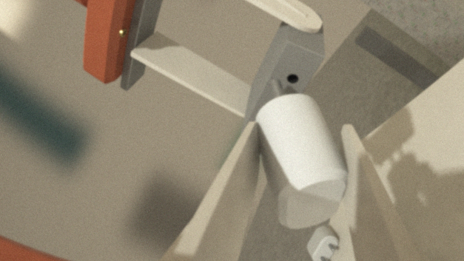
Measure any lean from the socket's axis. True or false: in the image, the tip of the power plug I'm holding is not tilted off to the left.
False

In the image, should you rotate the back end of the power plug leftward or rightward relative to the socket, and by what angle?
Leftward, 19°

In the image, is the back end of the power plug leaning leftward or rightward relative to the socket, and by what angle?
Rightward, 19°

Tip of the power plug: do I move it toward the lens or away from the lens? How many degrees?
Away from the lens, 5°

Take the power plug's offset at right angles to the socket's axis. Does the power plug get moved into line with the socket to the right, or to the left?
right

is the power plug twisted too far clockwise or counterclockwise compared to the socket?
counterclockwise
